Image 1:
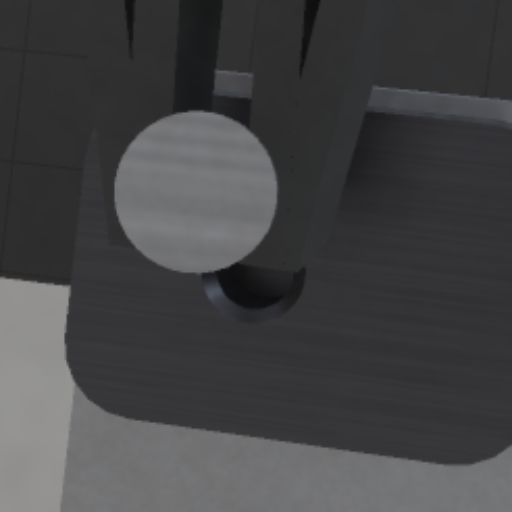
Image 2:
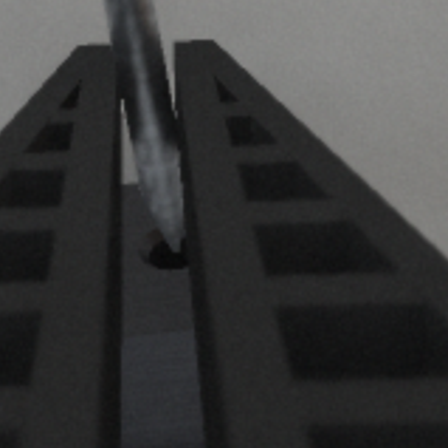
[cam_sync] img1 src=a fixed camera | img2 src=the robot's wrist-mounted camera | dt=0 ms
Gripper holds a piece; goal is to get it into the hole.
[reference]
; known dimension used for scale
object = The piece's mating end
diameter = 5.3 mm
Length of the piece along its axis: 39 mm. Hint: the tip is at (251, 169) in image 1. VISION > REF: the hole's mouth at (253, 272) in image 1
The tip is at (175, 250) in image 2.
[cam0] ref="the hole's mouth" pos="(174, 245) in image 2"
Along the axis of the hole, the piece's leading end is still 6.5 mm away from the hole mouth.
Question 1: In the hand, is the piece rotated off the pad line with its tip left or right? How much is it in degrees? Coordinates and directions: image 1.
7 degrees left

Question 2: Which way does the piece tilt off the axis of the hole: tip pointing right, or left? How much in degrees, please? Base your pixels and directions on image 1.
1 degree left

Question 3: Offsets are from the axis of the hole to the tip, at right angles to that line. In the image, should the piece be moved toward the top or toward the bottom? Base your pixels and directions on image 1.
Bottom
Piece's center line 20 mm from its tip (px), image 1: (225, 180)
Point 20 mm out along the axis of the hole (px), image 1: (223, 291)
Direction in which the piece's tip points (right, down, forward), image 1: [0.29, -0.10, 0.95]
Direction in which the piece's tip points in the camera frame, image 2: [0.19, 0.90, 0.39]
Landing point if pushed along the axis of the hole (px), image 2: (183, 296)
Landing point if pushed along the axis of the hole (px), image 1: (260, 166)

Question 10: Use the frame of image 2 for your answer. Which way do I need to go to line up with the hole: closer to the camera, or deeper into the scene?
Deeper into the scene.

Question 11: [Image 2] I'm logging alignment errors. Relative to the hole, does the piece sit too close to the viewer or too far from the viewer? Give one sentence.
It sits too close to the viewer.
